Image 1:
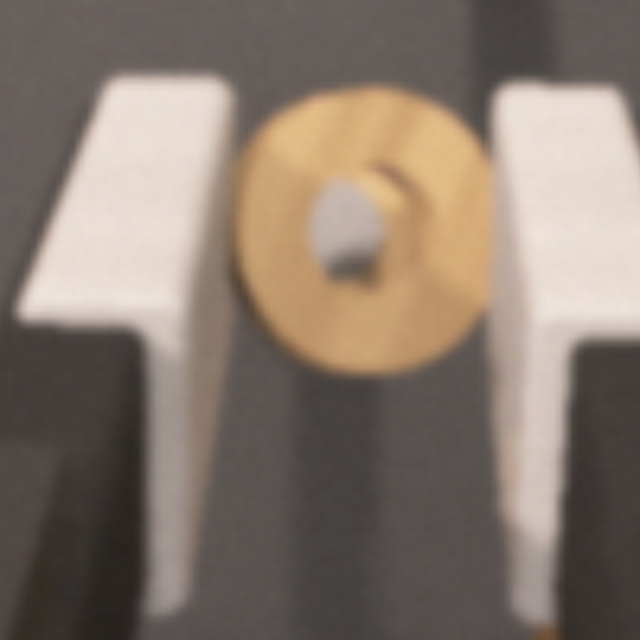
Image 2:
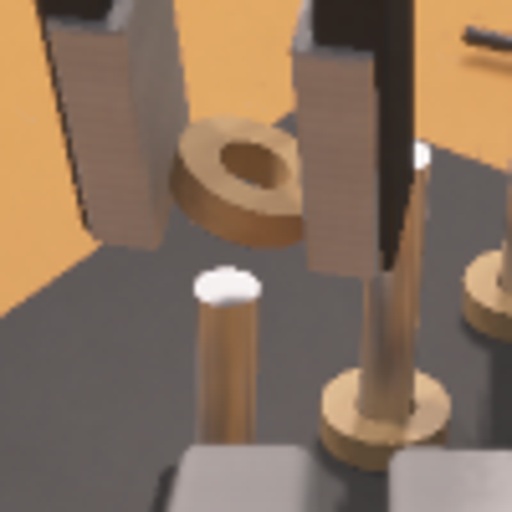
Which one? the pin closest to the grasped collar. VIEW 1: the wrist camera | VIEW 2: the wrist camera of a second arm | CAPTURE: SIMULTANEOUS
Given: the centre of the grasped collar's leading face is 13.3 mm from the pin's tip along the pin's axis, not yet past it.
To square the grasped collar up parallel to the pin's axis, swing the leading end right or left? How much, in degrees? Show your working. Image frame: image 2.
Leading end at (240, 199)
10 mm back along its center line: (267, 134)
If it were straight, that would be at (241, 128)
The difference has a component of 26.2 px right
At about 8.47 px/mm, that's 26.2 / 8.47 = 3.1 mm
Its tail end leans asin(3.1 / 10) = 18° that way, so its leading end points left
=> Right, 18 degrees
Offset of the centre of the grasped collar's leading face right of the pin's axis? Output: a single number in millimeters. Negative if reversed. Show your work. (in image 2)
Leading end at (240, 199), pin at (226, 287)
Gap along the axis ≈ 13.3 mm
Pushed straight on, it lands at (239, 289)
Its miss has a component of 12.6 px right
Scale that way ≈ 8.03 px/mm
Offset = 12.6 / 8.03 = 1.6 mm
=> 1.6
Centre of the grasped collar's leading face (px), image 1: (350, 232)
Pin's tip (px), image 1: (329, 231)
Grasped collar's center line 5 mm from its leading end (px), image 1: (373, 231)
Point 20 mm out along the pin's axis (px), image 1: (325, 230)
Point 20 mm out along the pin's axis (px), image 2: (227, 149)
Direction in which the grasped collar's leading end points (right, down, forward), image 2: [-0.29, 0.71, 0.64]
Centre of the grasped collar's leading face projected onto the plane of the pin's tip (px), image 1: (351, 233)
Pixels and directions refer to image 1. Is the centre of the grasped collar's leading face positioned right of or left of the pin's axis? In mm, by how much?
Right, 1.6 mm
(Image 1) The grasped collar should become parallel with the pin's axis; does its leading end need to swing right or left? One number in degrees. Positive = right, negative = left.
18
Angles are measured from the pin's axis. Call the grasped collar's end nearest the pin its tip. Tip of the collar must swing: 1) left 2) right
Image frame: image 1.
2
